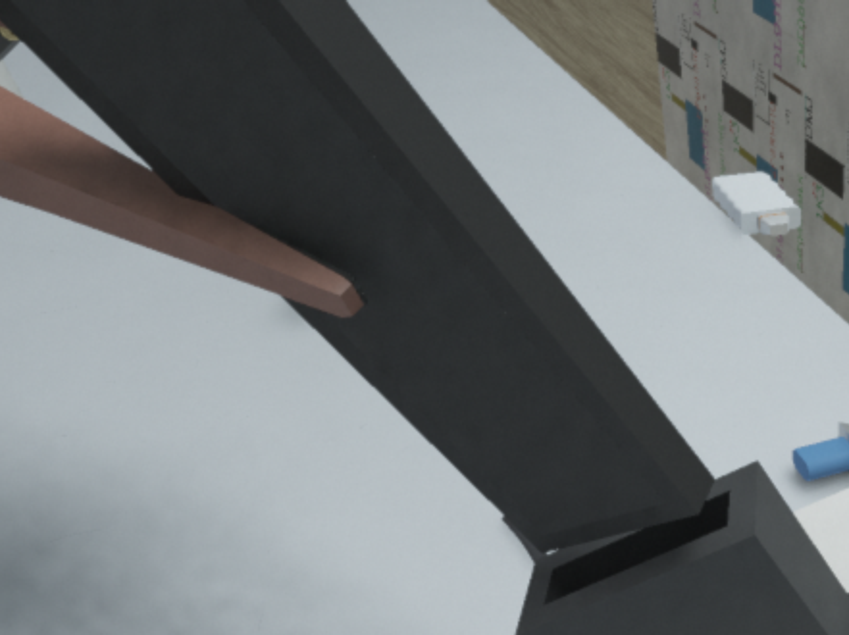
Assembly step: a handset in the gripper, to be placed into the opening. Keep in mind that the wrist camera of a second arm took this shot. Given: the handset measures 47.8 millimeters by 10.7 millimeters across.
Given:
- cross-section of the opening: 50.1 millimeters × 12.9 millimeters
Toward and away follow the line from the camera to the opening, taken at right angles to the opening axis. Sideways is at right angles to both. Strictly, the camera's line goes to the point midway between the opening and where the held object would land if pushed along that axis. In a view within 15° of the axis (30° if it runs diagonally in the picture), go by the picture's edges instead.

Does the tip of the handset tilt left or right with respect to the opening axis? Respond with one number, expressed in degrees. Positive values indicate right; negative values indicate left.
1

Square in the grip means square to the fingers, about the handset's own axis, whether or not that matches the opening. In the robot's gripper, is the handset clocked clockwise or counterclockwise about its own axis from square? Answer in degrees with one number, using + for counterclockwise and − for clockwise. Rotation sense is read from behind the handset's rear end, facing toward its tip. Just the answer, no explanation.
18

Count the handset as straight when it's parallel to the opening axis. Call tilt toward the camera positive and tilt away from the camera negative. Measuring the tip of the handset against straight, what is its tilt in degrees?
+2°

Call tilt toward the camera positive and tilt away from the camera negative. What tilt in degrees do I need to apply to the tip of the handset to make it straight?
-2°

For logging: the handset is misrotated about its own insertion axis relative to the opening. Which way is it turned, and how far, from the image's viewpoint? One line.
clockwise 18 degrees

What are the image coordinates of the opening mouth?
(635, 548)

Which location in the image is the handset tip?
(625, 518)

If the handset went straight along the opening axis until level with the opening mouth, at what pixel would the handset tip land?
(646, 543)
